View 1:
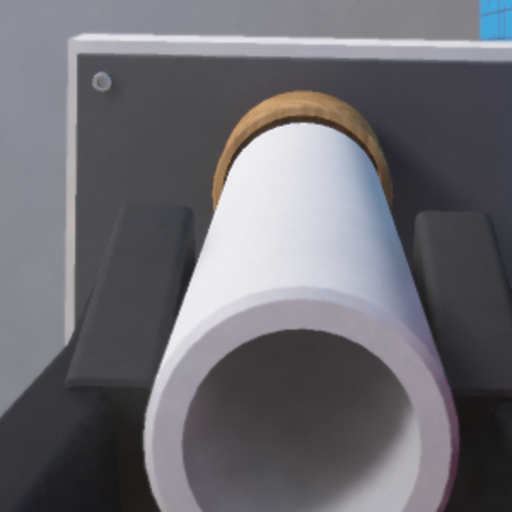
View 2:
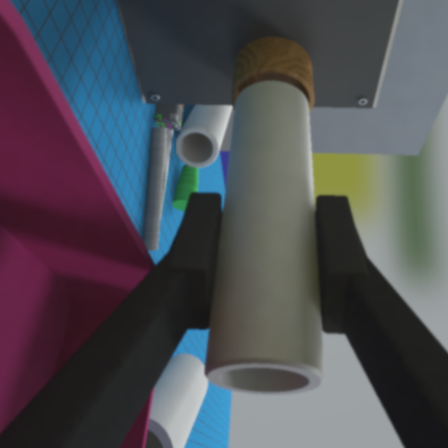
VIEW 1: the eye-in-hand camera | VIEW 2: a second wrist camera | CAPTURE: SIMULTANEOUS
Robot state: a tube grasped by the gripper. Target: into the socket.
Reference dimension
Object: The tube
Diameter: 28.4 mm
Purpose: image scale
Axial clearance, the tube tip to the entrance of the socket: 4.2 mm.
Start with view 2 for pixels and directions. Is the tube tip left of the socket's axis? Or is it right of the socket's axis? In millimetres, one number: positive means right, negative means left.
0
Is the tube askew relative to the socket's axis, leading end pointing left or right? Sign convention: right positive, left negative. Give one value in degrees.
0
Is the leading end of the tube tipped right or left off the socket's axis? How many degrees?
0°
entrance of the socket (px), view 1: x=302, y=195
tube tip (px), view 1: x=303, y=202
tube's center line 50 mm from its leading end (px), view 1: x=302, y=295
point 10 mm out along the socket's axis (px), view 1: x=302, y=209
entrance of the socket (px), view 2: x=272, y=101
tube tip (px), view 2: x=271, y=108
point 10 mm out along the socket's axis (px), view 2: x=271, y=119
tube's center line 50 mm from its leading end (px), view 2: x=268, y=225
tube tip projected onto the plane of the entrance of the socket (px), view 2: x=271, y=100
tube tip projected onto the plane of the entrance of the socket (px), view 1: x=303, y=196
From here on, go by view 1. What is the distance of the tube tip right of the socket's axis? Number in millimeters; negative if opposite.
0
